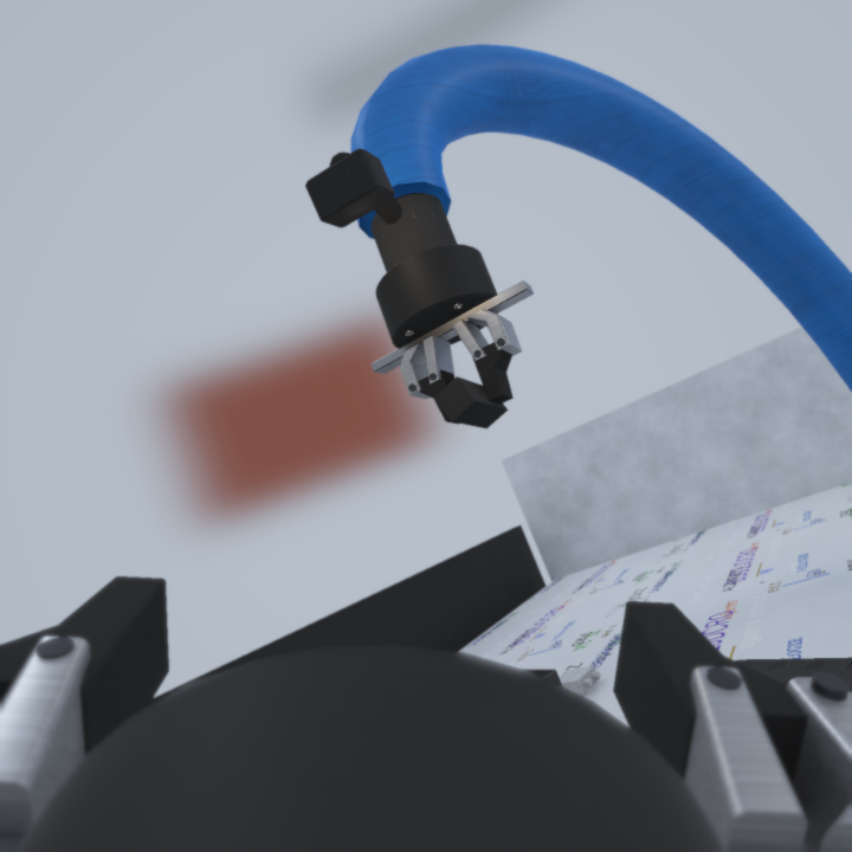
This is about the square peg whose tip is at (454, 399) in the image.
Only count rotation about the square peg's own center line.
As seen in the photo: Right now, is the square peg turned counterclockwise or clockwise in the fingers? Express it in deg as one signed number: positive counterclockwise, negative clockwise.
17
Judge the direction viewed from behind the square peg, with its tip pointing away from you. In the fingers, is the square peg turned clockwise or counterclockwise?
Clockwise
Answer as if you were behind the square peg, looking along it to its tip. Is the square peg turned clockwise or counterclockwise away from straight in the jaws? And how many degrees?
17° clockwise
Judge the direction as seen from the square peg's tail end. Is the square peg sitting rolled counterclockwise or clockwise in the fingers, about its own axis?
Clockwise
